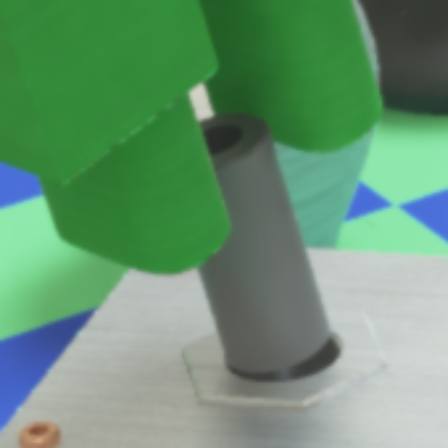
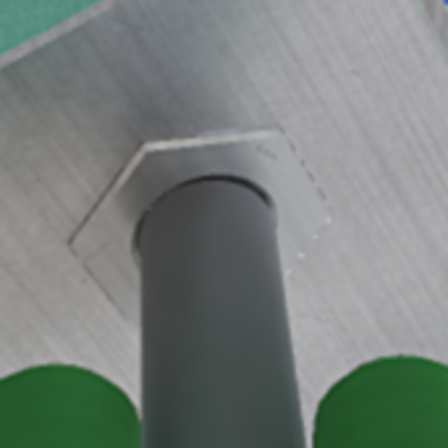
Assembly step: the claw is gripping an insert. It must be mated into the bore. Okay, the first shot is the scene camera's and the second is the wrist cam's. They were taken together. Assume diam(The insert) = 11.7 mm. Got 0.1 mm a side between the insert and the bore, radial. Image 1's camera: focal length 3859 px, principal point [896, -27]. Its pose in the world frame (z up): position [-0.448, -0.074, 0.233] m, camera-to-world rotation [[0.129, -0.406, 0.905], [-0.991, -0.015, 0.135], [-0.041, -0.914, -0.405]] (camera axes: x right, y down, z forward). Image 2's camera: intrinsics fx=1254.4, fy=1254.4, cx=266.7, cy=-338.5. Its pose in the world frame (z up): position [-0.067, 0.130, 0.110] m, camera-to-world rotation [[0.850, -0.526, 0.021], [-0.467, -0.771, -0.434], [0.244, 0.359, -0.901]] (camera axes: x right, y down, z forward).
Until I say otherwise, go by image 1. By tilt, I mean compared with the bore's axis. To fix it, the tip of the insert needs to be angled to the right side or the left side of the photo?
It needs to be angled to the left side.

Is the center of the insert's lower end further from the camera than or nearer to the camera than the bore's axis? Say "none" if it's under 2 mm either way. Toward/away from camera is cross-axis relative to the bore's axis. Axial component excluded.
none

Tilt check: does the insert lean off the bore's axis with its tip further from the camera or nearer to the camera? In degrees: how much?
3 degrees further

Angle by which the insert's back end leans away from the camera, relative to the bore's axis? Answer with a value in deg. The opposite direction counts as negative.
-3

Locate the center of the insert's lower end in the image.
[278, 341]

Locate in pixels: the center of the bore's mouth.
[283, 352]

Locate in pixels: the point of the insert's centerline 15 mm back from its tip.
[241, 225]

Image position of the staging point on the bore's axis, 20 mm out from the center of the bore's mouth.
[264, 187]

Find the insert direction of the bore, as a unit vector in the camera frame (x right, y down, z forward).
[0.04, 0.91, 0.40]

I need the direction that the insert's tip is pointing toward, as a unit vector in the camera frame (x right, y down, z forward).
[0.19, 0.86, 0.47]

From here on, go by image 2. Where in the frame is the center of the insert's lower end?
[208, 237]

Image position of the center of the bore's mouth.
[205, 233]

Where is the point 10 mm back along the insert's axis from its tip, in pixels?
[215, 331]

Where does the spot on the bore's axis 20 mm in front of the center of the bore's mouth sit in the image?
[261, 447]

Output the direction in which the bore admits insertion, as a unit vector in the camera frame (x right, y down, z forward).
[-0.24, -0.36, 0.90]

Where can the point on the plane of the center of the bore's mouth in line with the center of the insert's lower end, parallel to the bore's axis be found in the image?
[205, 227]

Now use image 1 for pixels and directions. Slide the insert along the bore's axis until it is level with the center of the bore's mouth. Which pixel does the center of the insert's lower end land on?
[279, 350]
